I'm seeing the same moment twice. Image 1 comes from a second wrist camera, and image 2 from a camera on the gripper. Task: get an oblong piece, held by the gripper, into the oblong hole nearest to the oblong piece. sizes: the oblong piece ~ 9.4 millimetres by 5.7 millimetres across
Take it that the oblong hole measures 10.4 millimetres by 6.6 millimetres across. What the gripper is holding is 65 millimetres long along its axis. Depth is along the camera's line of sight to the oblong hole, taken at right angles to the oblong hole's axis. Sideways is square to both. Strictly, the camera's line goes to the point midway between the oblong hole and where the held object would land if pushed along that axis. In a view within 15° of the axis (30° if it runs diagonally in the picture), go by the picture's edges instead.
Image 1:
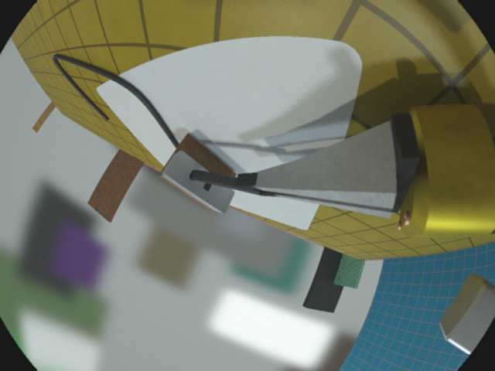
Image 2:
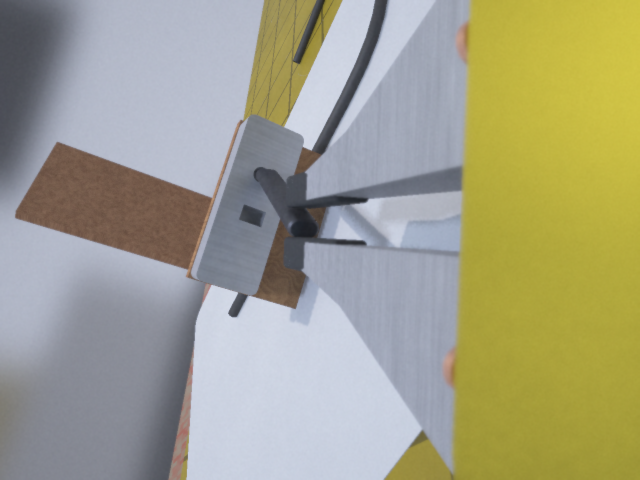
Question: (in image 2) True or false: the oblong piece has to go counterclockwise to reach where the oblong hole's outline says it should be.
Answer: False.

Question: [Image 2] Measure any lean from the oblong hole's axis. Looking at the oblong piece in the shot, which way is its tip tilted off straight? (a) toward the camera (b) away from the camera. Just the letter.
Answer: b

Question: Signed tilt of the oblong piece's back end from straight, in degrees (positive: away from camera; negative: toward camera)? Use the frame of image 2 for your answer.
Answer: -16°

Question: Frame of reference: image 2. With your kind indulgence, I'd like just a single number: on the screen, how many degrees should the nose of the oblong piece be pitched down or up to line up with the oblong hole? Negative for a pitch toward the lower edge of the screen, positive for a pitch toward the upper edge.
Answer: -16°
